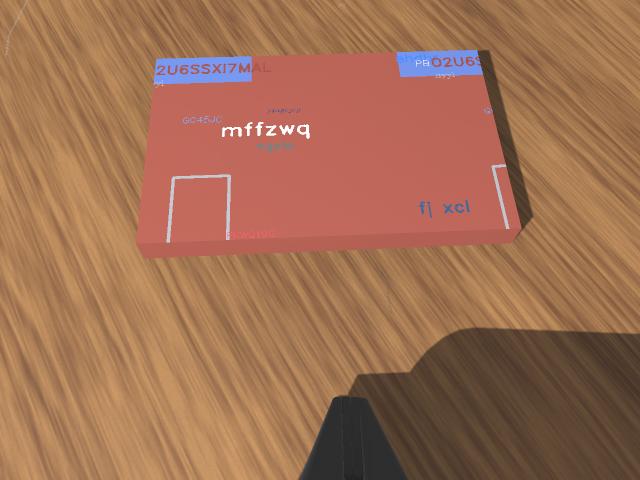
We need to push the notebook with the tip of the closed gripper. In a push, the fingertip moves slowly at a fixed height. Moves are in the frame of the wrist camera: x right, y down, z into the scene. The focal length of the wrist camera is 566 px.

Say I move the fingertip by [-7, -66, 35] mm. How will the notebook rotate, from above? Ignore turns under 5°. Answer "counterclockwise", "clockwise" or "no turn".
no turn
